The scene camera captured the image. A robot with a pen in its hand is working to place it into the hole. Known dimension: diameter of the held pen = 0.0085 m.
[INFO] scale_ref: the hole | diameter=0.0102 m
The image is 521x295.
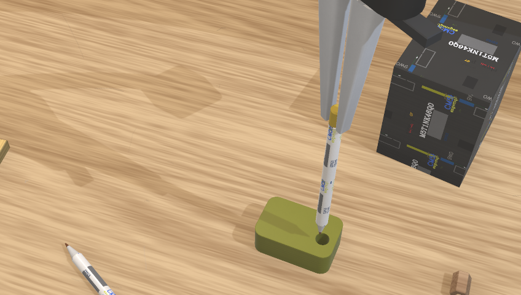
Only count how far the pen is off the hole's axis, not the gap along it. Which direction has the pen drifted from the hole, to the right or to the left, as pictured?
It has drifted to the left.

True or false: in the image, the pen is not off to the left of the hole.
False

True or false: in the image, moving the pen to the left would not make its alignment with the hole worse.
False

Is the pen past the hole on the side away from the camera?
No

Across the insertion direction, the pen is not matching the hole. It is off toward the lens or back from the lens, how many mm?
Toward the lens, 2.0 mm.

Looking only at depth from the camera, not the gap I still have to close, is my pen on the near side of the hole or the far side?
It's on the near side.
